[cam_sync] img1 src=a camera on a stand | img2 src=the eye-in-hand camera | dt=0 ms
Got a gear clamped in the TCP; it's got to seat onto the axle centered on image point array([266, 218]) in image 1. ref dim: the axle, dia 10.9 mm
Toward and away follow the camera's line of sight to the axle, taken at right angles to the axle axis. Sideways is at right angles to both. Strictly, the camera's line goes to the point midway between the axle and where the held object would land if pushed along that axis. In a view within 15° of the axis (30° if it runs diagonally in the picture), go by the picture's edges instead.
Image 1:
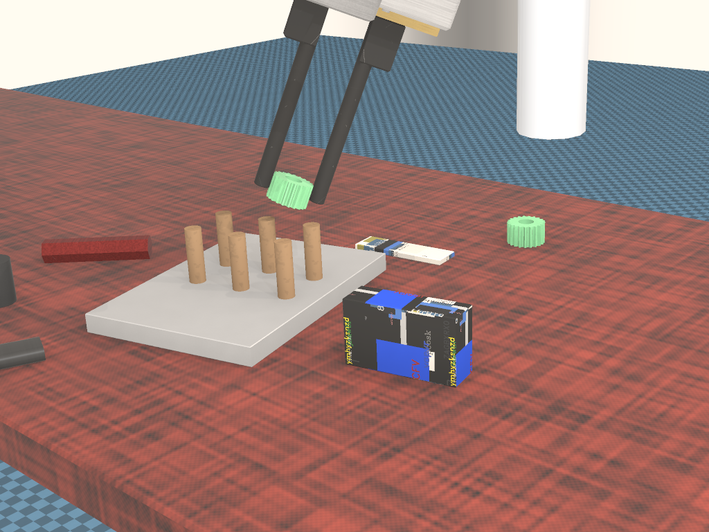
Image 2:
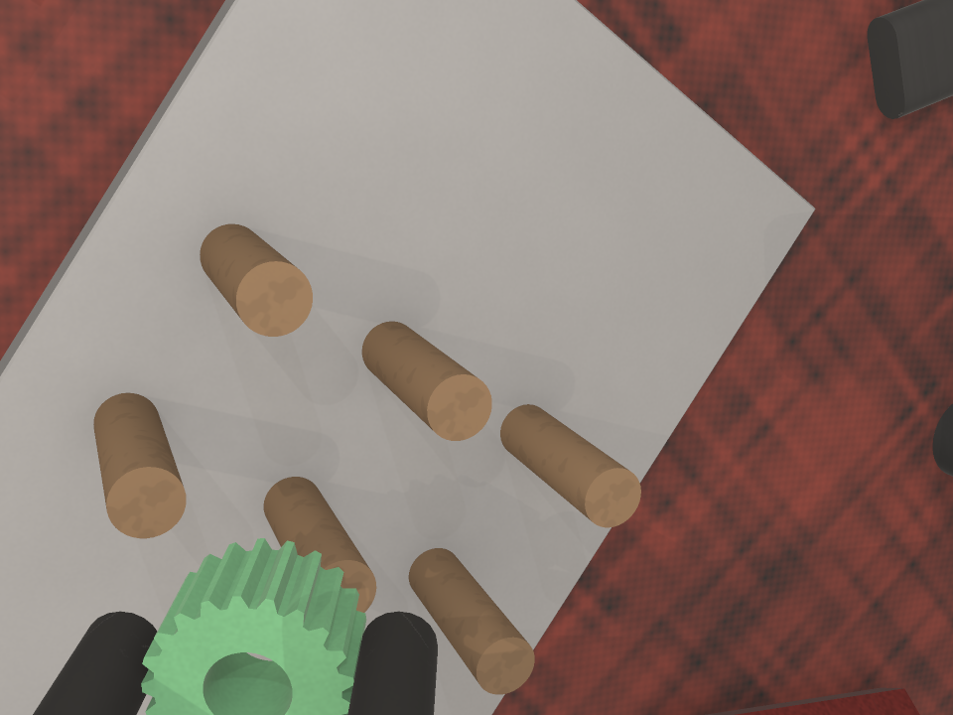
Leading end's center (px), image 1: (286, 201)
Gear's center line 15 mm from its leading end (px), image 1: (293, 179)
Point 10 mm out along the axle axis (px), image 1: (265, 204)
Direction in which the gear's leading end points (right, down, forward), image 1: [-0.33, 0.91, 0.27]
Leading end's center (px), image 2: (270, 625)
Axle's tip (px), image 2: (343, 592)
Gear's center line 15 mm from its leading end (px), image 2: (248, 689)
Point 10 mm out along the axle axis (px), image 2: (360, 622)
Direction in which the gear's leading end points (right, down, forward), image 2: [0.00, -0.30, 0.96]
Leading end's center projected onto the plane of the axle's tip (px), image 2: (254, 587)
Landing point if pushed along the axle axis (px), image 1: (287, 218)
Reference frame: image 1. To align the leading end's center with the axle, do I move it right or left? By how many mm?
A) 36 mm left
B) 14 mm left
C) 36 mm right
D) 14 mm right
B
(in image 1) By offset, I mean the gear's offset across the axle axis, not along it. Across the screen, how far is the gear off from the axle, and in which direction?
14 mm to the right
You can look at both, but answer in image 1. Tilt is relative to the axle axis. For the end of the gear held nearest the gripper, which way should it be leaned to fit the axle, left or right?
left
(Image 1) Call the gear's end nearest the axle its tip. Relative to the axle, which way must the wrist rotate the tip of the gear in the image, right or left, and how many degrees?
Right, 22 degrees
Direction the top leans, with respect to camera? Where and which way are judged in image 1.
Away from the camera.
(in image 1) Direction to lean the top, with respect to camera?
Toward the camera.
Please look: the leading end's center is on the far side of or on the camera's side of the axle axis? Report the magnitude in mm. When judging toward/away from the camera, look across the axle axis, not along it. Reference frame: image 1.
Camera's side, 3 mm
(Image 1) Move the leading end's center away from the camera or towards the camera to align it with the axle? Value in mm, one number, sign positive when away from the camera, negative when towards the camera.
3
